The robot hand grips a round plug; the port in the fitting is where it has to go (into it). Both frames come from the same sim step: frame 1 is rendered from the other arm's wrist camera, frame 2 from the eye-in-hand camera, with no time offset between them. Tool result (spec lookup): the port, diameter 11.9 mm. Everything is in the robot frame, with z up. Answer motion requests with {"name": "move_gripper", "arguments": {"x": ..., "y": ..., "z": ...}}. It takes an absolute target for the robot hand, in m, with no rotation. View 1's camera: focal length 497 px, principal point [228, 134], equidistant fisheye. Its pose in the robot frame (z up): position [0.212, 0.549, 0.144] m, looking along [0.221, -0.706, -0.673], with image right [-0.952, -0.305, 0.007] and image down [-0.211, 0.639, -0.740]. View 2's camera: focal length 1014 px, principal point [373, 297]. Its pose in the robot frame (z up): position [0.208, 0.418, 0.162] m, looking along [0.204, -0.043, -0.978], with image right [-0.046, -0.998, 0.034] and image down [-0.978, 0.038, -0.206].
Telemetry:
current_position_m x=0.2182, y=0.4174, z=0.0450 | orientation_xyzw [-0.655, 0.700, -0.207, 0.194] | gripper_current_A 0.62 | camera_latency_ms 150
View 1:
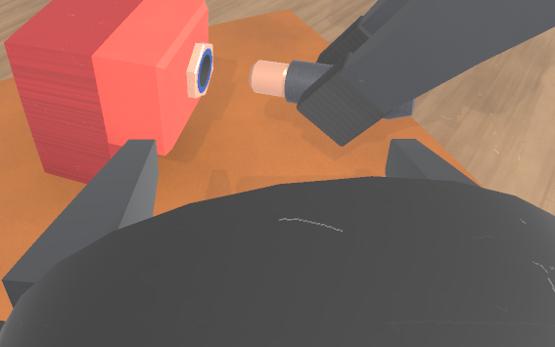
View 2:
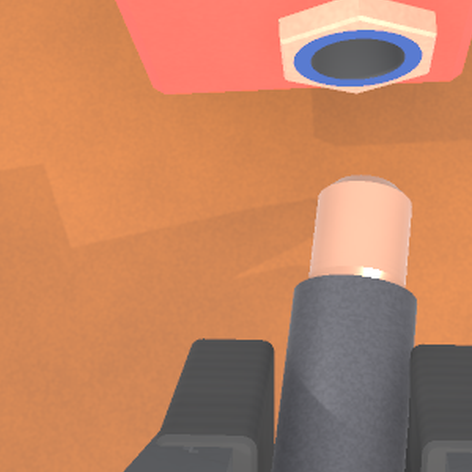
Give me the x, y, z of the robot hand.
x=0.2182, y=0.4174, z=0.0450
